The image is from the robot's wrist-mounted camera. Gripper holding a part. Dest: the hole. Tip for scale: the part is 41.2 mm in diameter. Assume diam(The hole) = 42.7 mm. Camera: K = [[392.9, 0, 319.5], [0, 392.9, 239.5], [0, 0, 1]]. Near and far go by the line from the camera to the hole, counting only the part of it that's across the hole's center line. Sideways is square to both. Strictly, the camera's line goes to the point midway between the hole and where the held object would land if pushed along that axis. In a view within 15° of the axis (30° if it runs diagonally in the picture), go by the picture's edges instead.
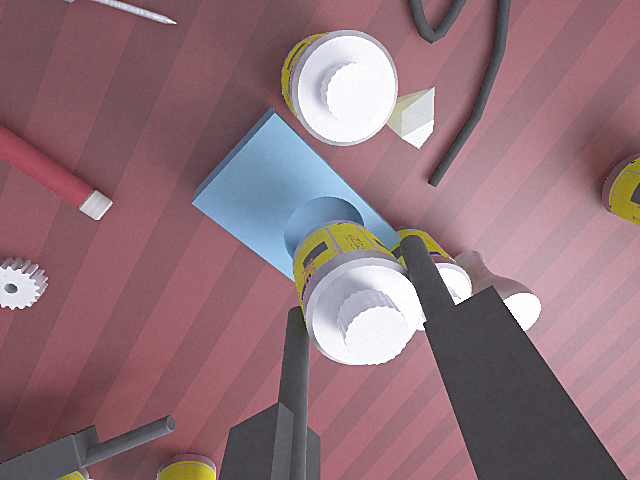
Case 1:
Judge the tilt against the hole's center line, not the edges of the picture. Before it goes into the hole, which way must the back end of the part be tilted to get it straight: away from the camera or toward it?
The back end must be tilted 7° away from the camera.
